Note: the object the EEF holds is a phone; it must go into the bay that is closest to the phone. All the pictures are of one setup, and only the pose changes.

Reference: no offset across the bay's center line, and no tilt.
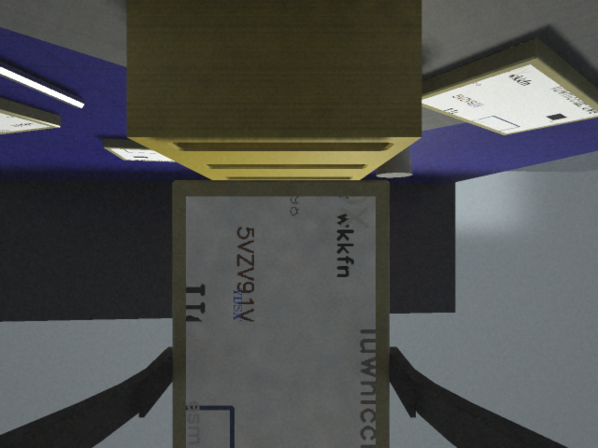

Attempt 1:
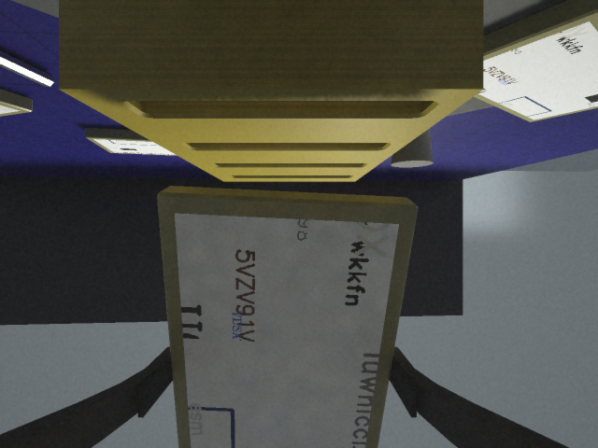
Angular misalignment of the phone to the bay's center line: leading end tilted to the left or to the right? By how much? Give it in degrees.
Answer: 2° right
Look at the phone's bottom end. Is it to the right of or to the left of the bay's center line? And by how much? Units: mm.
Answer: 2 mm right
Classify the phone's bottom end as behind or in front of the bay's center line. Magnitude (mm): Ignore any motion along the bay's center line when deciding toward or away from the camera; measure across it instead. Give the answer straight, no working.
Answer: 11 mm behind
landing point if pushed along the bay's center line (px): (288, 124)
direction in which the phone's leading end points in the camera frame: [0.05, -0.95, -0.32]

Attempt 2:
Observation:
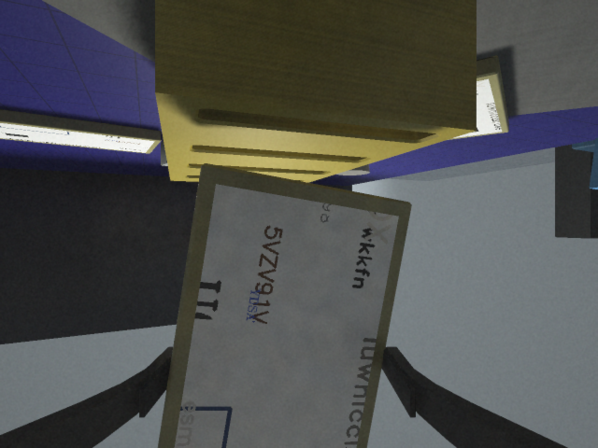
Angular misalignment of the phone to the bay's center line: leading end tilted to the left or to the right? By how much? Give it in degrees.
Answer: 10° right
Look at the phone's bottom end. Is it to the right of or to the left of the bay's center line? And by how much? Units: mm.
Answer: 4 mm left
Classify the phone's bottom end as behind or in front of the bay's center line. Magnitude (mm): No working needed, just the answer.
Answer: 11 mm behind
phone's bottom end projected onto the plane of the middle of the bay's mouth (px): (312, 139)
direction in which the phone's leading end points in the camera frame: [0.17, -0.98, -0.05]

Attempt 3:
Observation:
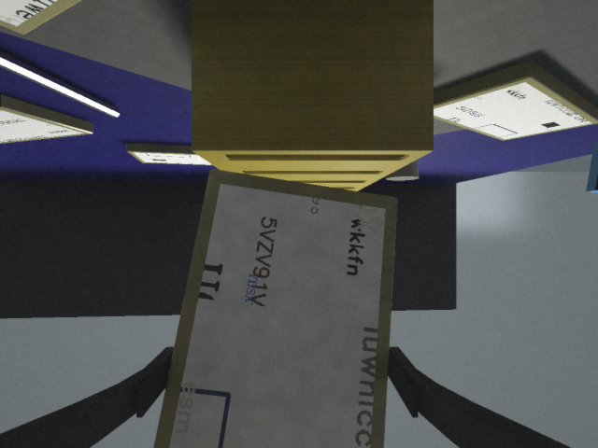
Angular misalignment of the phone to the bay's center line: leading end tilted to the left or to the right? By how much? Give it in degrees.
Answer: 7° right
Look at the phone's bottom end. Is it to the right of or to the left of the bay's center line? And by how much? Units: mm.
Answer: 4 mm left
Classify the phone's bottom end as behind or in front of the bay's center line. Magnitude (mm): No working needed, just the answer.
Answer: 6 mm in front
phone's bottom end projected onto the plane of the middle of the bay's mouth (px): (304, 154)
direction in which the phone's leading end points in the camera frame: [0.12, -0.96, 0.24]
